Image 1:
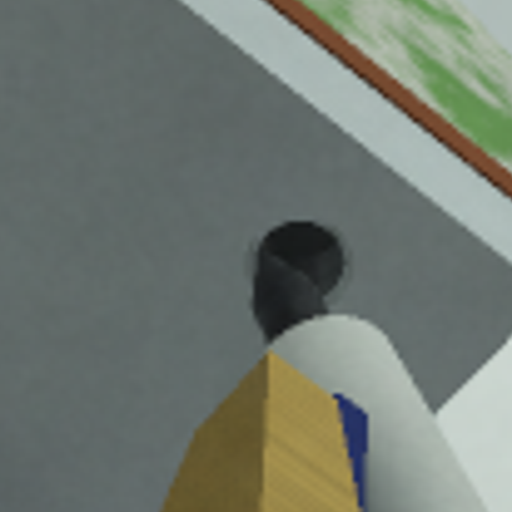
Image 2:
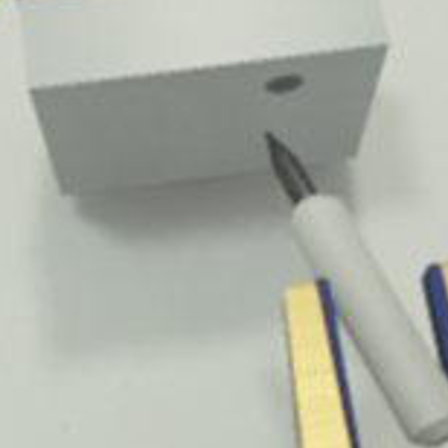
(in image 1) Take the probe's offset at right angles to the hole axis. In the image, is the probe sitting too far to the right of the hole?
No

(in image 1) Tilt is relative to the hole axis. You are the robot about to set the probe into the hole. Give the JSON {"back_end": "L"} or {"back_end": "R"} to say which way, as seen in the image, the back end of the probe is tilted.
{"back_end": "R"}

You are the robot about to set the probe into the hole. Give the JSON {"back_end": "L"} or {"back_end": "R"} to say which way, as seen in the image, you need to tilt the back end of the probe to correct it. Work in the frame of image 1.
{"back_end": "L"}

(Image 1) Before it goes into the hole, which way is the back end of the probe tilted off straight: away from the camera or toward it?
The back end is tilted 5° away from the camera.

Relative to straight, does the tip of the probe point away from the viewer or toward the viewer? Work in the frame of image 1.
toward

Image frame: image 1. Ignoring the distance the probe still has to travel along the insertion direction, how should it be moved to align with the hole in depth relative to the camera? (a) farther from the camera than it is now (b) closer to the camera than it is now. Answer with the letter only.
a

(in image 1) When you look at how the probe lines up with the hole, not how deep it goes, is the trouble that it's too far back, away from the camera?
No
